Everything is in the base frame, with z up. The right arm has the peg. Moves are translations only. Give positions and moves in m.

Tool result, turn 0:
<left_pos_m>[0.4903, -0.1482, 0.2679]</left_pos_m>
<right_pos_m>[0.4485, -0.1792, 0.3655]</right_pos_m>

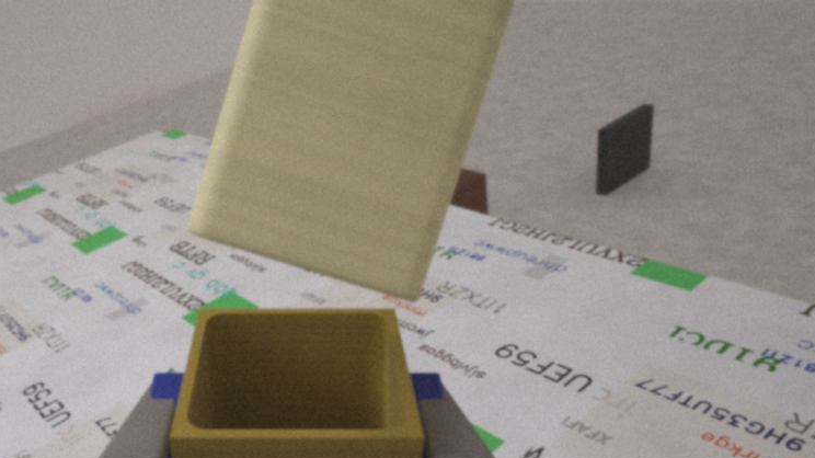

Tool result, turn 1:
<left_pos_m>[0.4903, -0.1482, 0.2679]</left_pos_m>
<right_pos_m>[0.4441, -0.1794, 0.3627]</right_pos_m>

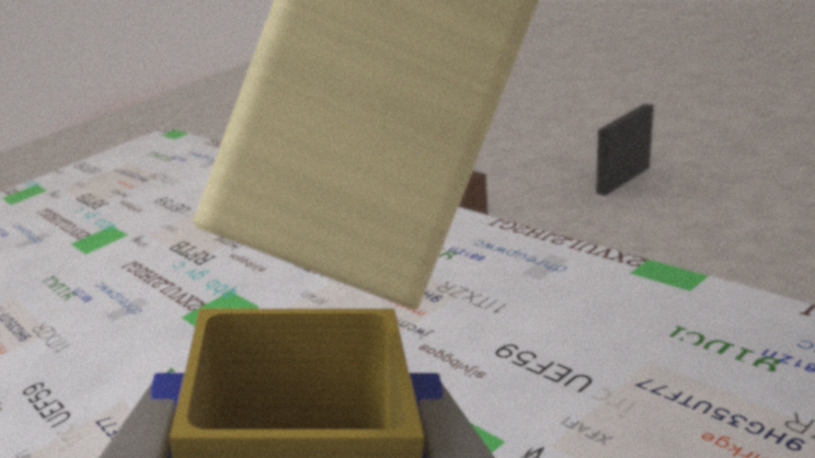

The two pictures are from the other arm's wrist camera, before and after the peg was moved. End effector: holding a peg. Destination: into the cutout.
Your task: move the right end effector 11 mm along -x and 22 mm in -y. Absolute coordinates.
[0.4331, -0.2014, 0.3627]
